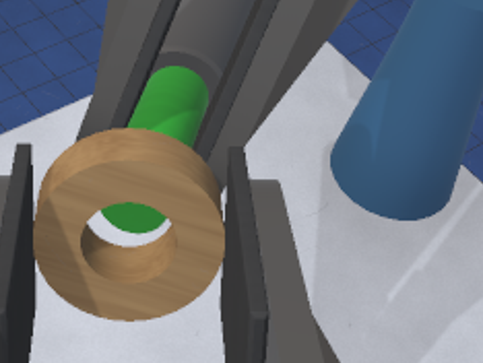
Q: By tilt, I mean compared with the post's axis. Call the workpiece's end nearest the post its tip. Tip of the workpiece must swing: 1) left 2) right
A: 2
